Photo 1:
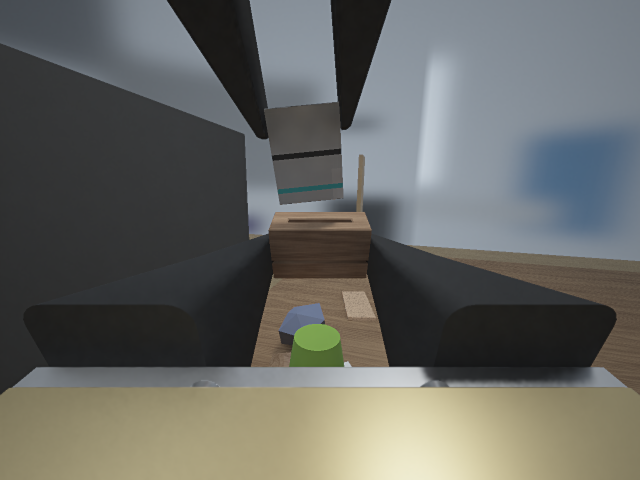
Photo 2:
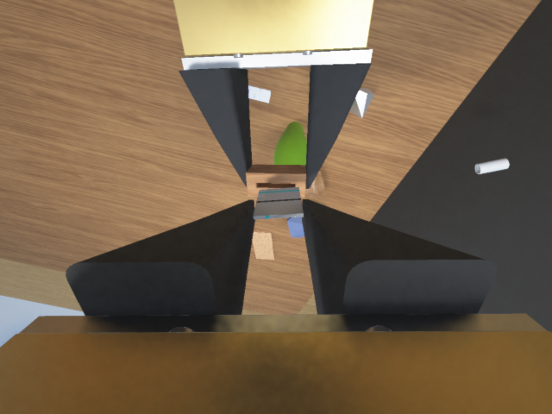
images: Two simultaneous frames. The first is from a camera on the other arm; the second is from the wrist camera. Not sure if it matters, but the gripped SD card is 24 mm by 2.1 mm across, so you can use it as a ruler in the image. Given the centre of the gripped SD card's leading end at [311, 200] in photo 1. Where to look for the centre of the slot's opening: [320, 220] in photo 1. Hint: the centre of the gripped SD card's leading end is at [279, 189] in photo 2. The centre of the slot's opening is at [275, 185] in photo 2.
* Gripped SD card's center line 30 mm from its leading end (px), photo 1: [302, 112]
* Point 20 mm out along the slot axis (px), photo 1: [320, 169]
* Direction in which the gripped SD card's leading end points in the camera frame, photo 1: [0.09, 0.89, 0.46]
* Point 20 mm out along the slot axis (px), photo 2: [271, 197]
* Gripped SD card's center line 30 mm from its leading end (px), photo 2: [278, 214]
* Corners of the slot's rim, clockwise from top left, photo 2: [256, 182], [295, 183], [295, 188], [256, 187]
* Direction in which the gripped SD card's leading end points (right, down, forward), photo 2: [0.03, -0.47, 0.88]
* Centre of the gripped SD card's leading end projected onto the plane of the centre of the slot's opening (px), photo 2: [280, 185]
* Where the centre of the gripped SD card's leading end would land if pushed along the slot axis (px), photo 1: [312, 220]

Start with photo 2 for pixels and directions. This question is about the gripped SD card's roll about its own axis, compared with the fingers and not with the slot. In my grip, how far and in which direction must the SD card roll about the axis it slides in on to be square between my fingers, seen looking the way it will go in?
4° clockwise

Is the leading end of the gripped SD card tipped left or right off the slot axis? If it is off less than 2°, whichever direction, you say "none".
Left

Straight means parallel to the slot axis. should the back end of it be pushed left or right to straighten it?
left

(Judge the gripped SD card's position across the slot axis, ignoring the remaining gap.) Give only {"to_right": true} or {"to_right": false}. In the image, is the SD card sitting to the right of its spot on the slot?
{"to_right": true}

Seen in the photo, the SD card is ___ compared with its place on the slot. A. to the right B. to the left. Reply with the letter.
A

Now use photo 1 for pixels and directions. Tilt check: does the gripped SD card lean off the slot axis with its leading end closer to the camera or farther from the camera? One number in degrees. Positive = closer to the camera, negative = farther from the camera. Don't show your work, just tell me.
3

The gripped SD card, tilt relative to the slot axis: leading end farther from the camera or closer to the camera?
Closer

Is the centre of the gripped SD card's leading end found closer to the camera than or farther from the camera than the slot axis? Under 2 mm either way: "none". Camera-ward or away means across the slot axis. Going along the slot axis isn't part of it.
none
